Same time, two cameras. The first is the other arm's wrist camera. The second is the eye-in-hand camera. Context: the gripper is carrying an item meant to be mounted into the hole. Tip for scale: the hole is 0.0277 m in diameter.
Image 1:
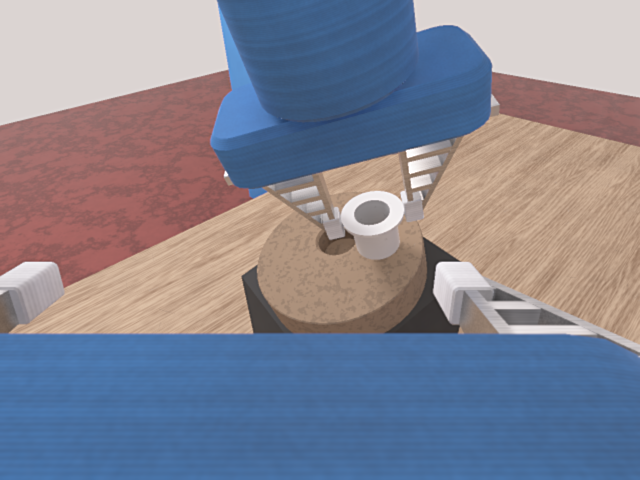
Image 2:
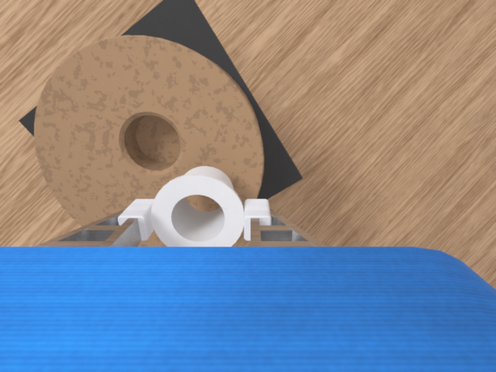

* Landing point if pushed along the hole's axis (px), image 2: (209, 185)
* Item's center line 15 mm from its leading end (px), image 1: (374, 226)
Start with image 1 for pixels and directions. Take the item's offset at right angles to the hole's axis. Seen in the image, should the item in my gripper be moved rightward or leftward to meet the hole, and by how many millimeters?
Leftward, 24 mm
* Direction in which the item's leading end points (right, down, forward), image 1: [0.24, 0.67, 0.71]
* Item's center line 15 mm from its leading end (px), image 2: (202, 206)
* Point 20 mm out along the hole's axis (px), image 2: (134, 155)
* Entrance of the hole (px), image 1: (337, 237)
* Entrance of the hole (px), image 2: (151, 144)
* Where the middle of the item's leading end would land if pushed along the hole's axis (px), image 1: (380, 252)
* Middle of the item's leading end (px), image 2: (206, 192)
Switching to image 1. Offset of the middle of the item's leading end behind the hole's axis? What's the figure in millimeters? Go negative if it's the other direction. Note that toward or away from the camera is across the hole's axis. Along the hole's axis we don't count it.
-24
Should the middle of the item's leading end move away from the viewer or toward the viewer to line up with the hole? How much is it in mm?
24 mm away
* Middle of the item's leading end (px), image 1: (377, 242)
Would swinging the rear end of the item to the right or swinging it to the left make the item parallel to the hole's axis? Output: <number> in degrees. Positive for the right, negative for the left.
-2
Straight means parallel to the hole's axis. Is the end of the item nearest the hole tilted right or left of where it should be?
left
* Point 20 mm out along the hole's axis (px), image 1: (329, 217)
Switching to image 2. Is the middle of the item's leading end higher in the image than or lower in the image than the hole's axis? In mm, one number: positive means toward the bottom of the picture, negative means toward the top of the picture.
21
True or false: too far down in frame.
True
